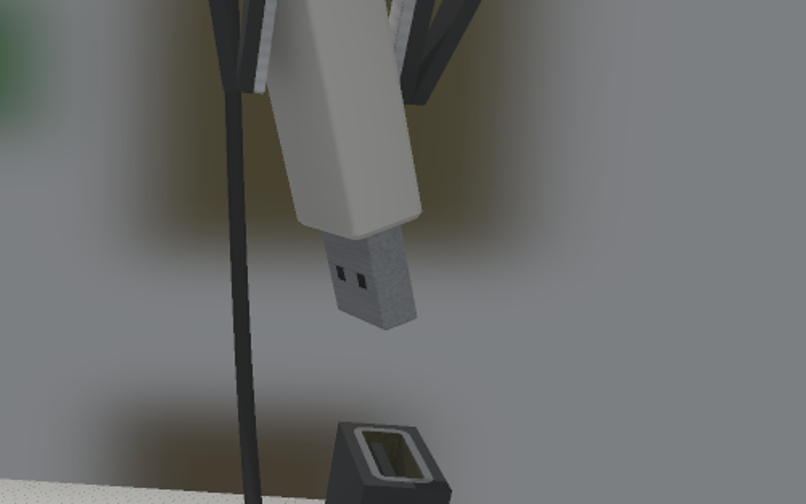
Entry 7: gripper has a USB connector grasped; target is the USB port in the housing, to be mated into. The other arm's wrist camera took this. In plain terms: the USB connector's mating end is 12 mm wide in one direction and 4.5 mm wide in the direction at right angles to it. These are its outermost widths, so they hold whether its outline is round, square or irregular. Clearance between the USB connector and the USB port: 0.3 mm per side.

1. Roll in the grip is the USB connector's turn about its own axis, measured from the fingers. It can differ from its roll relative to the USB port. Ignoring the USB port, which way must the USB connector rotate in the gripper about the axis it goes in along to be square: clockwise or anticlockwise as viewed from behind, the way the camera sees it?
clockwise
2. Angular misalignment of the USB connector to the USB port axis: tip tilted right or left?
Right
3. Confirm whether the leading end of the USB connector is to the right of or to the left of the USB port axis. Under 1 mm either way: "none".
Left
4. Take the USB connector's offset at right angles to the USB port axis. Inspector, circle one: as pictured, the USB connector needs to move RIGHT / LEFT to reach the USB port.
Right
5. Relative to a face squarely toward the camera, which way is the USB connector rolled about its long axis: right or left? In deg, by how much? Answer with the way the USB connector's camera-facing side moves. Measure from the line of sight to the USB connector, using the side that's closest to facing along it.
25 degrees right
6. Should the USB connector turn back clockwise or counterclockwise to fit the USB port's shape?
clockwise
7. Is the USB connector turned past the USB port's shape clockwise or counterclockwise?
counterclockwise
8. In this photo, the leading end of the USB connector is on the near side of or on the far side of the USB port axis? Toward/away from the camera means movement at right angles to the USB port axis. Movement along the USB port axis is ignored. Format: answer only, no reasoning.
Far side
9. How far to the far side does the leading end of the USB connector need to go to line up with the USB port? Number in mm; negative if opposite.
-7.8
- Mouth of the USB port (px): [391, 453]
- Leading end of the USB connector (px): [376, 314]
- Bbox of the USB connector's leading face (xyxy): [337, 298, 418, 331]
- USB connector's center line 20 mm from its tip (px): [344, 153]
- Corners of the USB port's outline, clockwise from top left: [360, 430], [401, 433], [425, 479], [381, 476]
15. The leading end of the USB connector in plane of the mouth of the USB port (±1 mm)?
No
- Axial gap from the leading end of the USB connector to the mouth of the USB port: 14.5 mm
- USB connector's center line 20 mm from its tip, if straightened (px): [405, 147]
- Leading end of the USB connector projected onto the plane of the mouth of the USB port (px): [357, 422]
